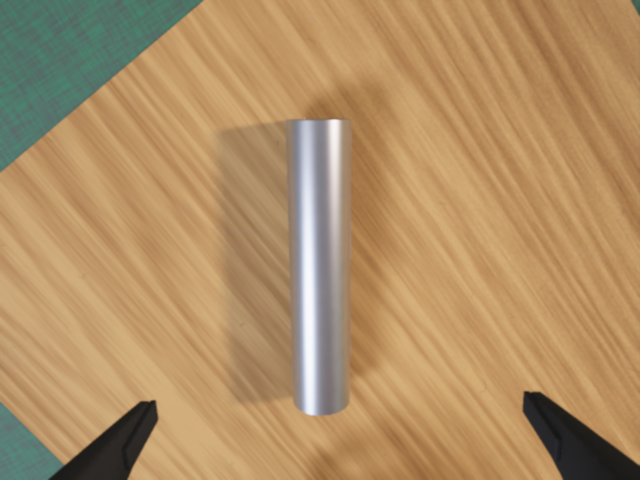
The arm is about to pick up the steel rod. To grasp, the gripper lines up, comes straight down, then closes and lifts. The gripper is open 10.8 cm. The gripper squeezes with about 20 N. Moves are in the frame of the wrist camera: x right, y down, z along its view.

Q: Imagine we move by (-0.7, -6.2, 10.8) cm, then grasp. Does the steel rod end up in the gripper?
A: No.
